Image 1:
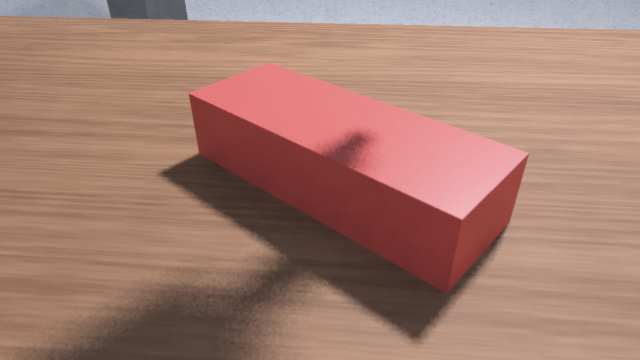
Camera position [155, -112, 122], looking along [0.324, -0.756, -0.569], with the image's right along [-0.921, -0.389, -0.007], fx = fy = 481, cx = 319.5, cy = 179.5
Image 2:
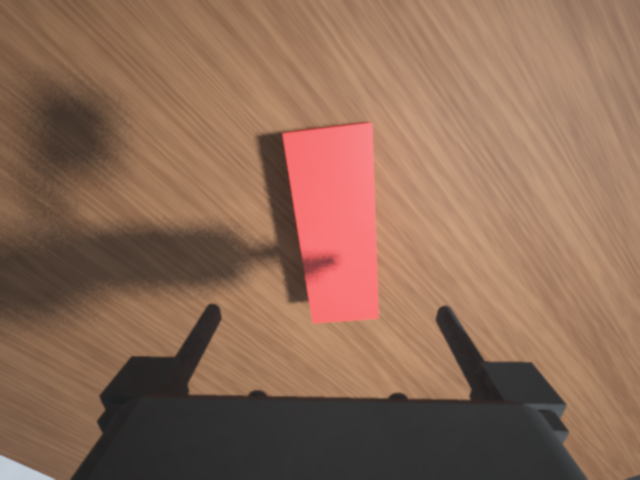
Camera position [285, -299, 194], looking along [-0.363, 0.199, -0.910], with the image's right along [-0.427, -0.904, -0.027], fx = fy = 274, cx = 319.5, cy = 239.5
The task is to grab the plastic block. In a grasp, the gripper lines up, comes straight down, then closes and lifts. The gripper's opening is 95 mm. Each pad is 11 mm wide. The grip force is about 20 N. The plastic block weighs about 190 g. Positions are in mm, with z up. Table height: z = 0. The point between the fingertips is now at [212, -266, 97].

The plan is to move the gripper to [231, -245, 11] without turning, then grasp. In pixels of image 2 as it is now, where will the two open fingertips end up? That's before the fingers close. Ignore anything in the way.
[225, 224] and [357, 225]

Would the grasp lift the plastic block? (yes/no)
no
